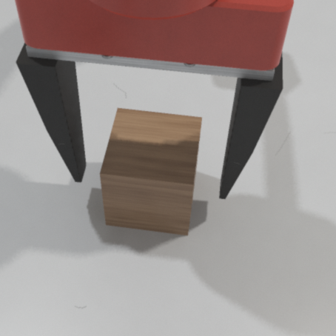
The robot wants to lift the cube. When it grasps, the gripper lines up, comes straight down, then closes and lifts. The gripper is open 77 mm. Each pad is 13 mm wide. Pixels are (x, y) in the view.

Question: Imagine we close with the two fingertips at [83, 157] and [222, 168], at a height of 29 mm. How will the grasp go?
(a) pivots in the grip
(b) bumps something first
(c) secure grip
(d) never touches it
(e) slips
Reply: c
